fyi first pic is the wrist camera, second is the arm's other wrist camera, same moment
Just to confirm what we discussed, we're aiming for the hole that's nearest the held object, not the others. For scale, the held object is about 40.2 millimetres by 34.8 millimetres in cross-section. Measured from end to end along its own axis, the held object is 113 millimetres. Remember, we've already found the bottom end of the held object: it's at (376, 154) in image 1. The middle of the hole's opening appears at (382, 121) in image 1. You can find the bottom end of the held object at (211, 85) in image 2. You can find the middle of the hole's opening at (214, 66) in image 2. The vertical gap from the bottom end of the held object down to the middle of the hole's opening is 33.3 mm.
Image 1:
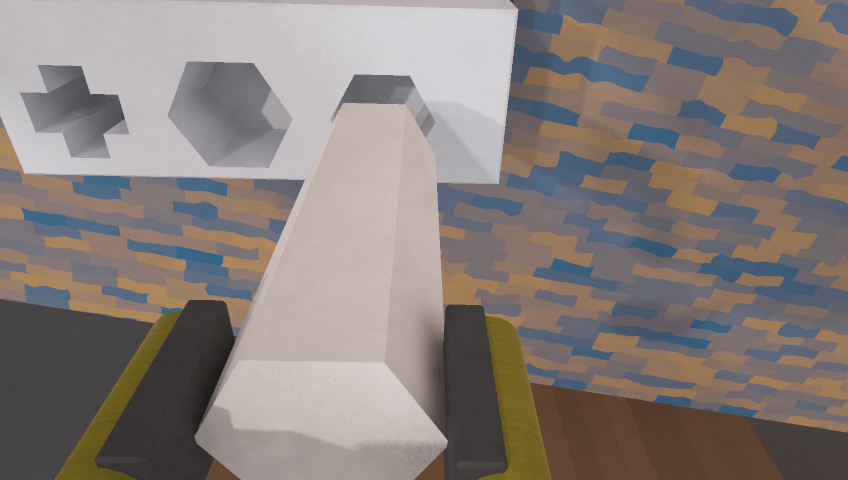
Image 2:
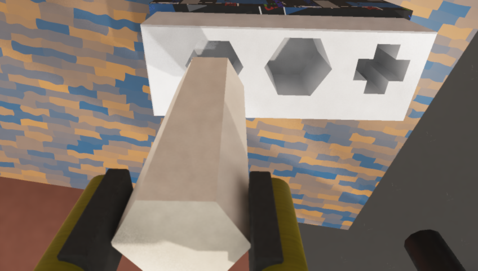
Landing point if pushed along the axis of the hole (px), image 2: (214, 66)
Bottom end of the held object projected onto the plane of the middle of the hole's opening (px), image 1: (382, 120)
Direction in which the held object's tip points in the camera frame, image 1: [0.00, -0.54, 0.84]
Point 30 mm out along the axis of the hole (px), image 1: (377, 151)
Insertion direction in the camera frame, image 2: [0.00, -0.54, 0.84]
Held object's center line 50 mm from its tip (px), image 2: (203, 128)
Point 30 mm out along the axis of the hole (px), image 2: (211, 82)
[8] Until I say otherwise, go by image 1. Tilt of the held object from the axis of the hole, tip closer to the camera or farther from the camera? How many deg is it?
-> 0°
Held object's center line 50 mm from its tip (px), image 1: (361, 231)
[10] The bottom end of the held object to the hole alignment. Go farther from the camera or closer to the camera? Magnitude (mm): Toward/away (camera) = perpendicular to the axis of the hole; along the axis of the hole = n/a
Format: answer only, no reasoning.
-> Farther, 0.3 mm
